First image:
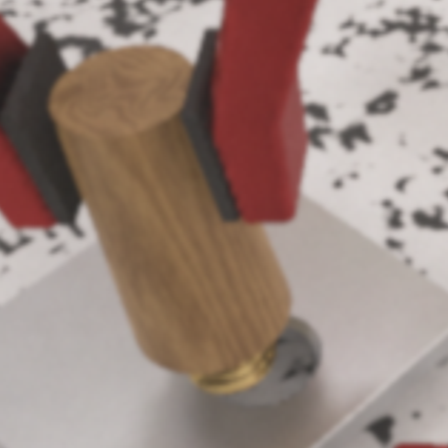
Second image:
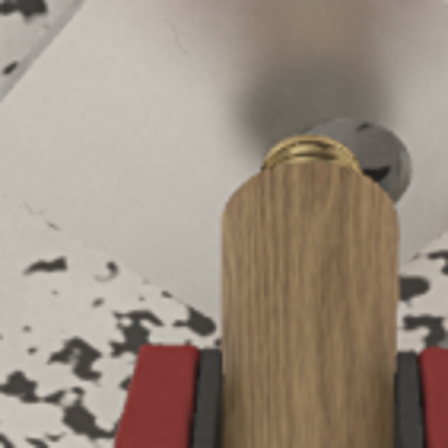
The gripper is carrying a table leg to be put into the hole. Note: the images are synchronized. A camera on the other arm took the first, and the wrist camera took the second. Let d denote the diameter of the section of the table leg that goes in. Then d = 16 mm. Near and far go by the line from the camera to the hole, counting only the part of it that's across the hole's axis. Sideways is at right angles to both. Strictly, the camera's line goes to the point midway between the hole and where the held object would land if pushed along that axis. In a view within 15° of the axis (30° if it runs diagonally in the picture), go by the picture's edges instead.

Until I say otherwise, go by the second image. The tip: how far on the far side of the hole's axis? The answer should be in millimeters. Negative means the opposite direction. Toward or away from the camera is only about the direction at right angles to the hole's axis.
0.0
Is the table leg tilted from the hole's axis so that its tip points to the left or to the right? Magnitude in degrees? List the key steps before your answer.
Tip at (310, 172)
50 mm back along its center line: (307, 439)
If it were straight, that would be at (307, 439)
The difference has a component of 0.0 px to the right
At about 8.32 px/mm, that's 0.0 / 8.32 = 0.0 mm
Its back end leans asin(0.0 / 50) = 0° that way
So: 0°
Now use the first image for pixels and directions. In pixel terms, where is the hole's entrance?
(263, 358)
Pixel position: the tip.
(232, 359)
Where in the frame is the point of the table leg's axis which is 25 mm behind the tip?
(194, 263)
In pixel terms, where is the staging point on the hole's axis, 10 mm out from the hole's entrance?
(250, 322)
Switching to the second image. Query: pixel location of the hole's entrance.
(345, 171)
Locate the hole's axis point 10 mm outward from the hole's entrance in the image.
(346, 215)
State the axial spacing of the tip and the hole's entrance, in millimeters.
0.2
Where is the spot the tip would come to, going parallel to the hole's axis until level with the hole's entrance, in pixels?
(310, 172)
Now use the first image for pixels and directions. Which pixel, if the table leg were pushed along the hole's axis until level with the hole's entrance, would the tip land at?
(232, 359)
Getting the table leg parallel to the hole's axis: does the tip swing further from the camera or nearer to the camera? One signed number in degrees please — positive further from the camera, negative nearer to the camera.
0
